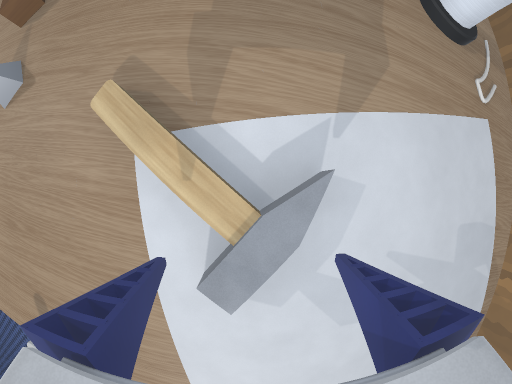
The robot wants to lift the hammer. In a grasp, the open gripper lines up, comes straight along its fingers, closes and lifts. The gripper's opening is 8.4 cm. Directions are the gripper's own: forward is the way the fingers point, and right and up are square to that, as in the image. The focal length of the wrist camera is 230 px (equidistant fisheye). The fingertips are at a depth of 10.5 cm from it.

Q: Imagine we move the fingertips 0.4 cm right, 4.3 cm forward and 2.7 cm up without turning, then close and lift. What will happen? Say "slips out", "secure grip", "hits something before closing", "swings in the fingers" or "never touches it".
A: hits something before closing

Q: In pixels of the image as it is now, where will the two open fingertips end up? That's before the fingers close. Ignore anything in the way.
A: [188, 184] and [323, 182]
